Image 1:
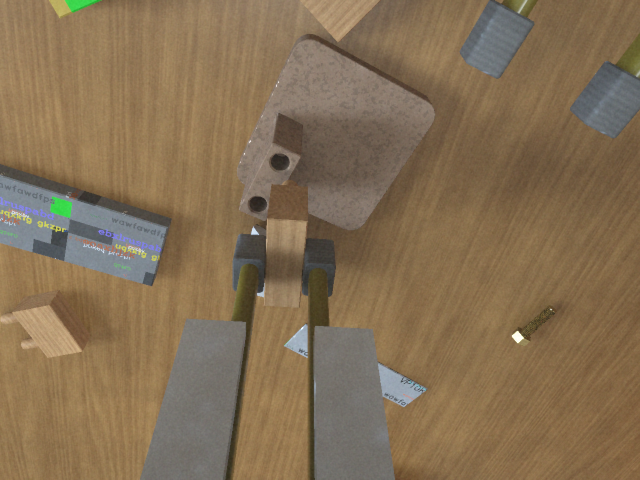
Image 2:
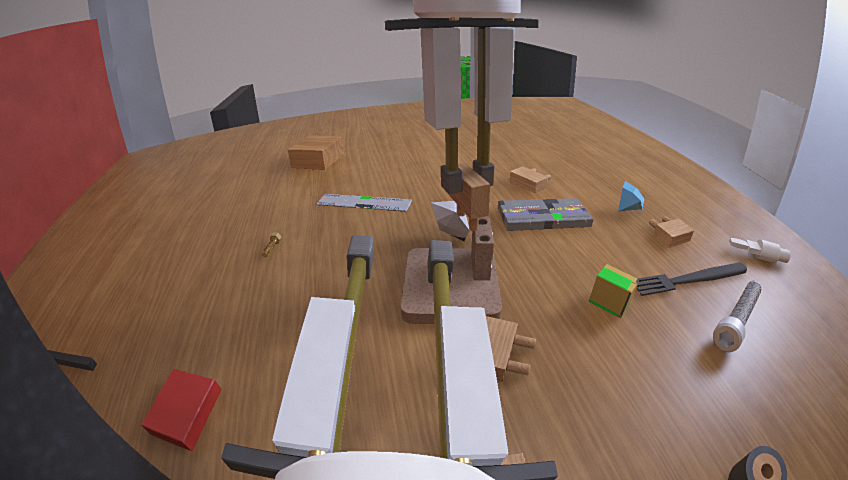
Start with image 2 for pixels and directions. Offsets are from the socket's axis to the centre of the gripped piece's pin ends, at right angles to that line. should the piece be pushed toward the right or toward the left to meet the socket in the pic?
toward the right
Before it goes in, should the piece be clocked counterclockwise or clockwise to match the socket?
clockwise
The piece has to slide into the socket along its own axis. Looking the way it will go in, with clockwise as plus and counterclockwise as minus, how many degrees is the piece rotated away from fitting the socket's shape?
-22°
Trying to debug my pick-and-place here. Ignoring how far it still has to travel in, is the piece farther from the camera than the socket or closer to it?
Farther
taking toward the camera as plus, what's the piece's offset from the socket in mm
-4.3 mm
